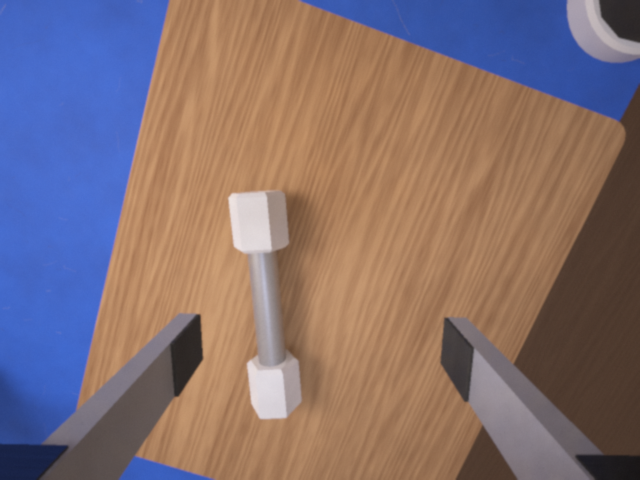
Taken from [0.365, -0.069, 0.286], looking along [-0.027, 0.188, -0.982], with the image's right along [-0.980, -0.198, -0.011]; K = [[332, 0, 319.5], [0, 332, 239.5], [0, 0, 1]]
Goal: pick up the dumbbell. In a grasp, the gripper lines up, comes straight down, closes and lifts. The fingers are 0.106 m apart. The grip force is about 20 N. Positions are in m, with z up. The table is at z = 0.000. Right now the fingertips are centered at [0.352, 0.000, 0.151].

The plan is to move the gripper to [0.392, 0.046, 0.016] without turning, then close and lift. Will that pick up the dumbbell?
Yes.

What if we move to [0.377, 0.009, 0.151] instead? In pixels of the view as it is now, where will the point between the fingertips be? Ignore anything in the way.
[262, 344]

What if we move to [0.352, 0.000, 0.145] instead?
[321, 332]
